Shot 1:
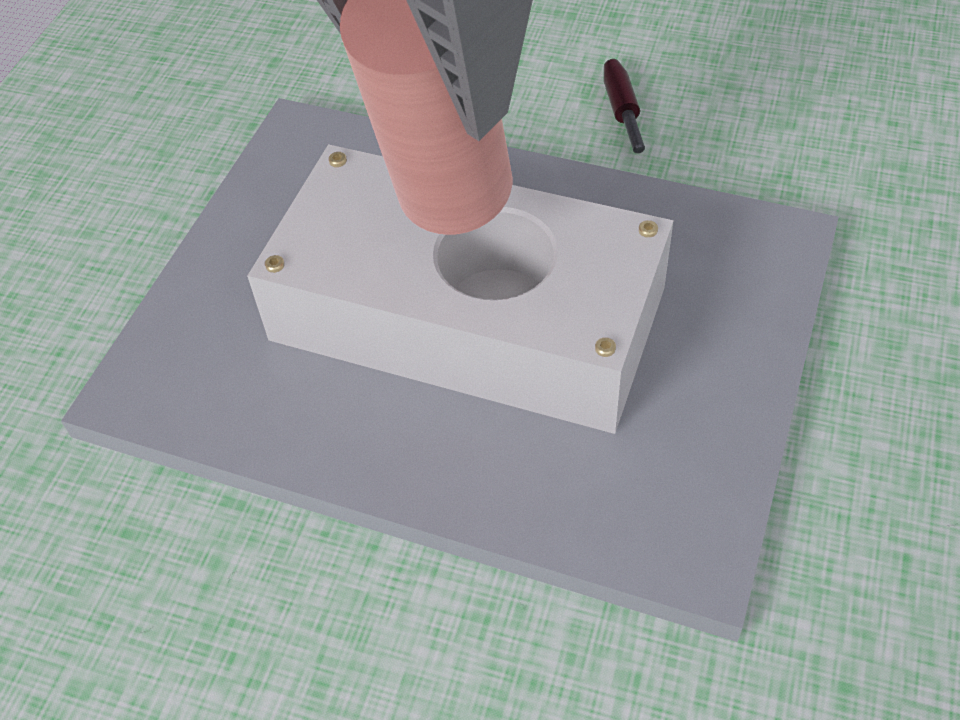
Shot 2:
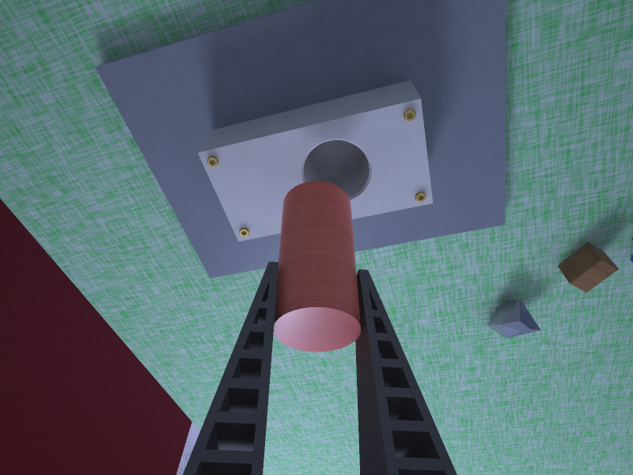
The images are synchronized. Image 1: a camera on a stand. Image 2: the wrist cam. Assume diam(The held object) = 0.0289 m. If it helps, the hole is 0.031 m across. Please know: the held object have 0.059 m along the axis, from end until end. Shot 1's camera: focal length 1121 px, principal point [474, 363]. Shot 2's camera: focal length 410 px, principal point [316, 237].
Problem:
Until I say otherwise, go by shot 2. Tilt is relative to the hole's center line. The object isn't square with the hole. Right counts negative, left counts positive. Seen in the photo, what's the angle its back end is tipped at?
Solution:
-2°
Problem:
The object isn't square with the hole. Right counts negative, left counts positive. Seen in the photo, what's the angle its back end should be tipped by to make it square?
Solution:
2°
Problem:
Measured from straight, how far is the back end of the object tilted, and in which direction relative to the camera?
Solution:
12°, away from the camera
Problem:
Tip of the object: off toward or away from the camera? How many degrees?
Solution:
Toward, 12°
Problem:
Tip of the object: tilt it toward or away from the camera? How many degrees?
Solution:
Away, 12°
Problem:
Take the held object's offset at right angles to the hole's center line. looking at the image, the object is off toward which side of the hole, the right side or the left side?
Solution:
the left side
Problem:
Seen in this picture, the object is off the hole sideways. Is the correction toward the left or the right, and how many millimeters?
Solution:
Toward the right, 8 mm
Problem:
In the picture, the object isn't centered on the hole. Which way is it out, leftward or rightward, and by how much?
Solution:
Leftward, 8 mm
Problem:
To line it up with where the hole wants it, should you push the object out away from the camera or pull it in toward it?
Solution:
Pull in
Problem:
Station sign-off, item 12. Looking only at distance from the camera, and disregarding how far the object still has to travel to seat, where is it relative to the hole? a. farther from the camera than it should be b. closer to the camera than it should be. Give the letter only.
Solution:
a
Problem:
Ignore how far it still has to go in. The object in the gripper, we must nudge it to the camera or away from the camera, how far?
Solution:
To the camera, 4 mm.
